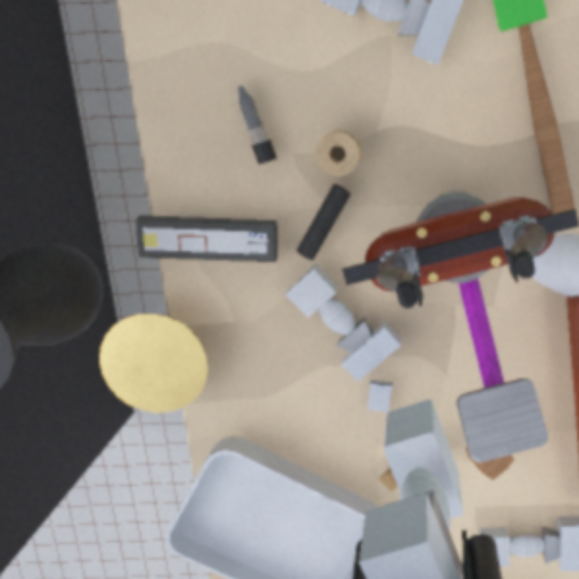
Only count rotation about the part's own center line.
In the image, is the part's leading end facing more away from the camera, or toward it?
Away

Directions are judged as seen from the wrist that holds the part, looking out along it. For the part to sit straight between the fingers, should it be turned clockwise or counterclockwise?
Clockwise

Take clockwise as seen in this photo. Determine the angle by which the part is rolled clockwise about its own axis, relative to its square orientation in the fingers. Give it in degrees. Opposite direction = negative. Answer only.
-18
